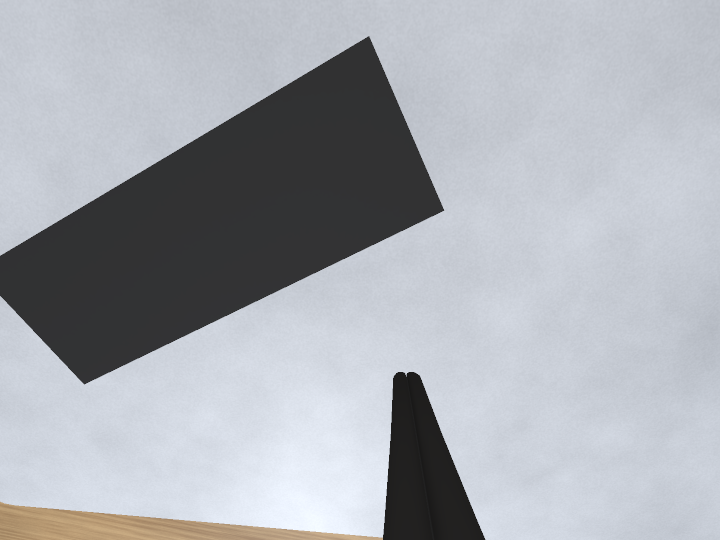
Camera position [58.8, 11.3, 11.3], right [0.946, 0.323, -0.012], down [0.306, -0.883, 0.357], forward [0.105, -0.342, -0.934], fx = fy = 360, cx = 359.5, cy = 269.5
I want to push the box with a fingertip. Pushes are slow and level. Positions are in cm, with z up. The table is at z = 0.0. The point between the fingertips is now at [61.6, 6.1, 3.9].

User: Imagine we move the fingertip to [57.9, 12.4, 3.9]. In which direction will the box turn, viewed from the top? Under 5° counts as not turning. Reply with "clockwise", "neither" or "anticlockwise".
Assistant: anticlockwise

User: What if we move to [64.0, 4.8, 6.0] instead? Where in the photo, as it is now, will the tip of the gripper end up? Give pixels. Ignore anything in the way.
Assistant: [493, 523]

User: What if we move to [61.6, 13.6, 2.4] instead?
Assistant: [525, 66]

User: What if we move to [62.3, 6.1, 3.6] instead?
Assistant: [428, 381]
